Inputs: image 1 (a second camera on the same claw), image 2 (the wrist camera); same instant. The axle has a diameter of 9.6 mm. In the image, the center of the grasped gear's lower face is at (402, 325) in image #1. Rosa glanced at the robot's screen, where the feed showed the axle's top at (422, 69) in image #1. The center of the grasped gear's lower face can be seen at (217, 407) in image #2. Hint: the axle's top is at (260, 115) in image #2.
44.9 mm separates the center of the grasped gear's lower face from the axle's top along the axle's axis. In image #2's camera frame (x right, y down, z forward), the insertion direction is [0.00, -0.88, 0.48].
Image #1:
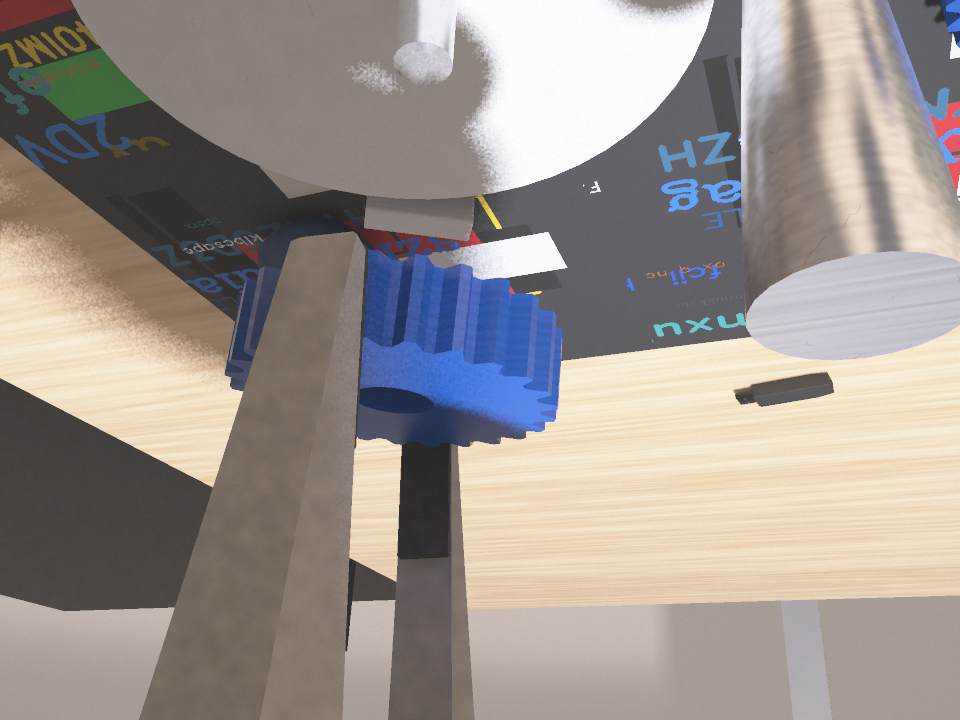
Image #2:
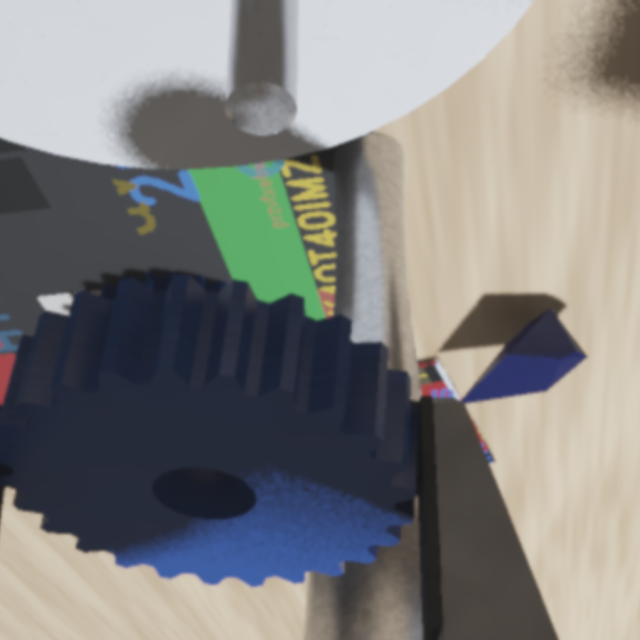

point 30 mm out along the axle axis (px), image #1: (408, 224)
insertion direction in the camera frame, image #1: [0.04, -0.90, 0.44]
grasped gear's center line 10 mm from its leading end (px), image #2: (206, 484)
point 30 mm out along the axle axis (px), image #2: (253, 302)
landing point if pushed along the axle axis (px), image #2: (233, 111)
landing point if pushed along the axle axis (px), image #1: (423, 85)

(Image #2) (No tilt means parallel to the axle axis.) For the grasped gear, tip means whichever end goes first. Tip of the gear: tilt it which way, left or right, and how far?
5° to the left

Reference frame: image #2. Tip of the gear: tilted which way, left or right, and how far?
5° to the right

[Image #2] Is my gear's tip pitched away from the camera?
Yes.

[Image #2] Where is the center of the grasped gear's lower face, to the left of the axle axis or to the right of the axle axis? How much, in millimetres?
4 mm left

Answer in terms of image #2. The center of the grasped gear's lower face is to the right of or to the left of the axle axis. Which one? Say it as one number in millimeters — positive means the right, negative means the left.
-4

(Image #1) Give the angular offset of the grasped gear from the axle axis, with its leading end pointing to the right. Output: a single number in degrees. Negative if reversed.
+2

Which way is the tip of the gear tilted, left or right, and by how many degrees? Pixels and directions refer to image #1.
Right, 2 degrees
